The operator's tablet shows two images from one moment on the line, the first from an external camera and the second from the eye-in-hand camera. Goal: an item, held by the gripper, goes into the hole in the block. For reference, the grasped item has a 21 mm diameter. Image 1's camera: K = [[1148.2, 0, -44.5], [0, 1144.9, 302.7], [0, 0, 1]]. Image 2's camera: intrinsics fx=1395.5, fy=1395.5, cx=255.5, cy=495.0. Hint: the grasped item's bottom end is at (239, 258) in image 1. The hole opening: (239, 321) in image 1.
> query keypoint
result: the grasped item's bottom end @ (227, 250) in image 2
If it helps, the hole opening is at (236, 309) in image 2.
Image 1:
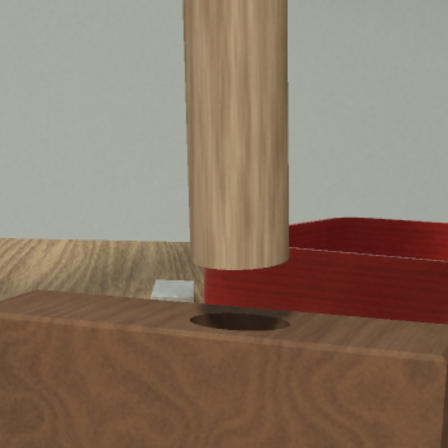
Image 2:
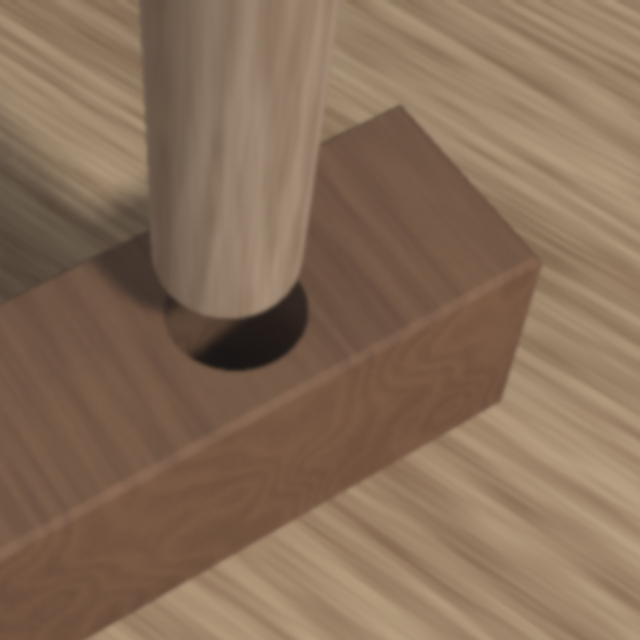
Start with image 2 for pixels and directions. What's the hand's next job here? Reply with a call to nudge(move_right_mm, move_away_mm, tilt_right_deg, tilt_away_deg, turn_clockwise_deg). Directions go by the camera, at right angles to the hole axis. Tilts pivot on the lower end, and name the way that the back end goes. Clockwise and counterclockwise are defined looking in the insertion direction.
nudge(1.1, -0.2, -2, 7, 0)
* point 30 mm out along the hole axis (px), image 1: (245, 185)
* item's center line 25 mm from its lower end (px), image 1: (237, 144)
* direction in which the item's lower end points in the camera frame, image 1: [0.08, 0.96, 0.26]
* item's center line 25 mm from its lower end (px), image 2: (232, 147)
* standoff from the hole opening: 14.1 mm
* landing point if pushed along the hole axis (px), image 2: (229, 308)
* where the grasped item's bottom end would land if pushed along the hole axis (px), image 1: (236, 320)
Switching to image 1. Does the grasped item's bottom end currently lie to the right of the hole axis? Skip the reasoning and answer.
no
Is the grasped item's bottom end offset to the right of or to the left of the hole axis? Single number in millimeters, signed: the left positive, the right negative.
0.6
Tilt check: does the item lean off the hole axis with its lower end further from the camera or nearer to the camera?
further
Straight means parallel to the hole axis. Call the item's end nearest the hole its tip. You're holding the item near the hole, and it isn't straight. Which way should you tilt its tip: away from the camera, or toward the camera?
toward
